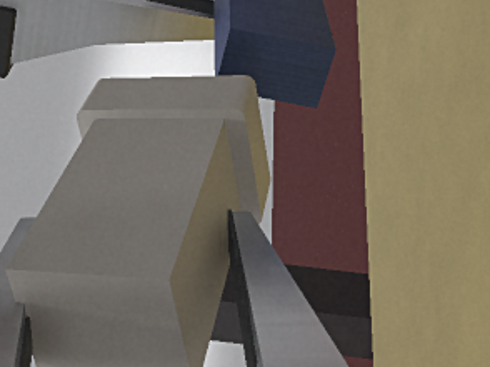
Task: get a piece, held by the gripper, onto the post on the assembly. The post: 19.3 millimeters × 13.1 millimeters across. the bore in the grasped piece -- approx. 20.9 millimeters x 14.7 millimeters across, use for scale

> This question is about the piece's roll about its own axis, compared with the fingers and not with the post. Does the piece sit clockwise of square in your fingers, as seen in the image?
No
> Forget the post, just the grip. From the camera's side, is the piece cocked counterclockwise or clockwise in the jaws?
counterclockwise
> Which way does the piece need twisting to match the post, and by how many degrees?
Clockwise, 22°
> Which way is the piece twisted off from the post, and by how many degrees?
Counterclockwise, 22°
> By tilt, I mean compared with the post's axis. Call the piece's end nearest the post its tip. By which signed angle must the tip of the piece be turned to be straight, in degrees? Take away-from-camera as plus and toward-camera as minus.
-2°
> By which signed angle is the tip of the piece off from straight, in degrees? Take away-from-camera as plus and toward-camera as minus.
+2°
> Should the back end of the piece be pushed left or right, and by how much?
Right, 12°
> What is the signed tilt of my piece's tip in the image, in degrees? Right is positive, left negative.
12°
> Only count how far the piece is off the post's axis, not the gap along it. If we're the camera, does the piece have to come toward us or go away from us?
toward us
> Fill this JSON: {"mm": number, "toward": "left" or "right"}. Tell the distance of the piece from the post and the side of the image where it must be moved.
{"mm": 16.7, "toward": "right"}
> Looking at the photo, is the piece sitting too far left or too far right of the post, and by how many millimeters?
Too far left, 16.7 mm
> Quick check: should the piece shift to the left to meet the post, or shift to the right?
It should shift to the right.
